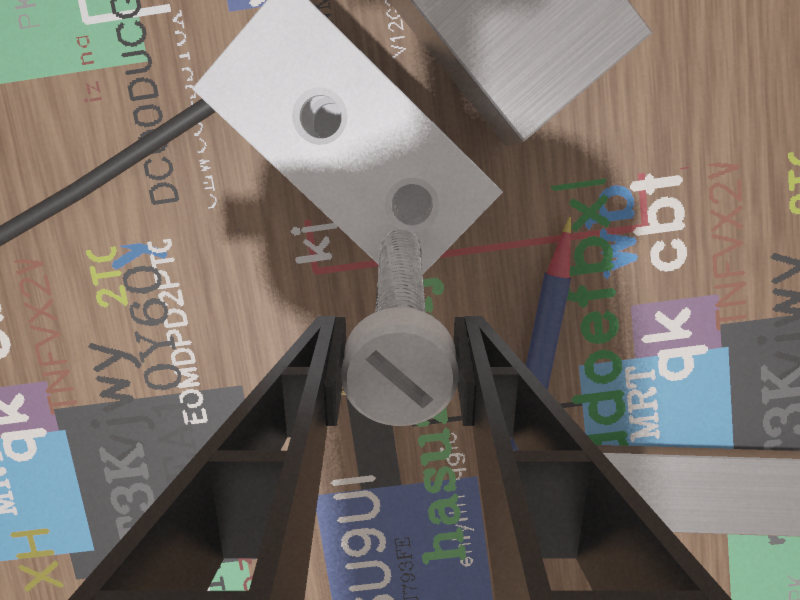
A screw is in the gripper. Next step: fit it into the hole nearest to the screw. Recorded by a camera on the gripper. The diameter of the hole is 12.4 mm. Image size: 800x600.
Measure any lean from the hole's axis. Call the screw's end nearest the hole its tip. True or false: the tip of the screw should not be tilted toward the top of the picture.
True

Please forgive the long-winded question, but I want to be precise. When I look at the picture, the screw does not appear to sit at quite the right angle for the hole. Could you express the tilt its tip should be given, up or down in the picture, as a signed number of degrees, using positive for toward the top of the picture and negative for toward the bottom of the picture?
-13°

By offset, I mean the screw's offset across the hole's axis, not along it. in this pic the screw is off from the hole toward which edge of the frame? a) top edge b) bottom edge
b

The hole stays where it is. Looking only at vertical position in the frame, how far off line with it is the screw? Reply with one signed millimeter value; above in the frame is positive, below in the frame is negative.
-11.8 mm

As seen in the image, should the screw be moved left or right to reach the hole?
Right

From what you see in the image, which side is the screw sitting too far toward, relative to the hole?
The left

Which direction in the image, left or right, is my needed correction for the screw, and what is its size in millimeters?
Right, 3.2 mm
